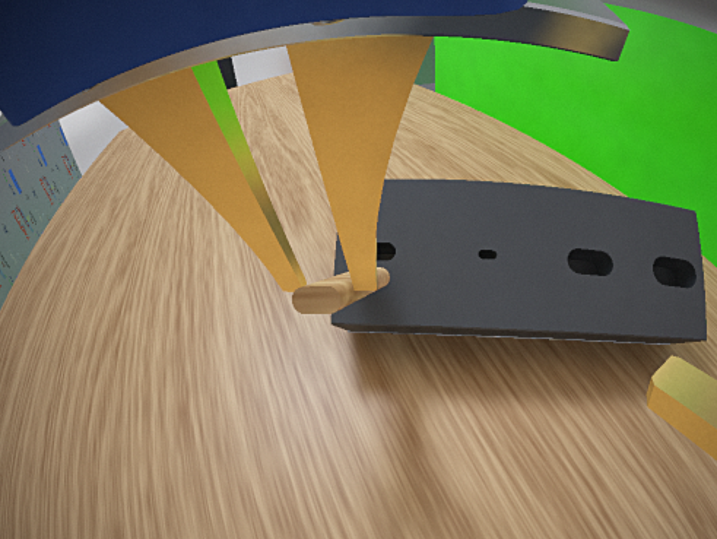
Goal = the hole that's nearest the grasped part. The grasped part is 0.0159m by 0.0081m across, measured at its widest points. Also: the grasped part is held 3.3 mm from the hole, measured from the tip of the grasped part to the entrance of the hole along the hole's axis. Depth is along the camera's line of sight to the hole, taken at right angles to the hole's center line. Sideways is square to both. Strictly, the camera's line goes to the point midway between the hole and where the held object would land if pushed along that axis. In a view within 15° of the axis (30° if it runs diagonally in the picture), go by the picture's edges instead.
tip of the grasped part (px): (371, 277)
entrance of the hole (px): (376, 251)
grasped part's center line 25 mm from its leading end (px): (349, 286)
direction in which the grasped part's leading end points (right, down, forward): [0.22, -0.30, 0.93]
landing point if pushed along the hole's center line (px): (372, 279)
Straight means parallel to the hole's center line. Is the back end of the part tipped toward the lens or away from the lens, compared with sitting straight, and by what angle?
Toward the lens, 12.1°
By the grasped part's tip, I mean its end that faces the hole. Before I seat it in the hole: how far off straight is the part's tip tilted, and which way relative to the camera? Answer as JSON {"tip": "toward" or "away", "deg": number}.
{"tip": "away", "deg": 12.1}
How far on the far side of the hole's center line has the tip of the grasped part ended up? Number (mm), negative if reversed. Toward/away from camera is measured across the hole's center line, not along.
-9.4
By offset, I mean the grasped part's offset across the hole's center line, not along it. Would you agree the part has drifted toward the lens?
Yes
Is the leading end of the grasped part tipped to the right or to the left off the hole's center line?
right
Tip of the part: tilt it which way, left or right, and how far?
17.6° to the left
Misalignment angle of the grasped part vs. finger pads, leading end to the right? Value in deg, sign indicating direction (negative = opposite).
11.6
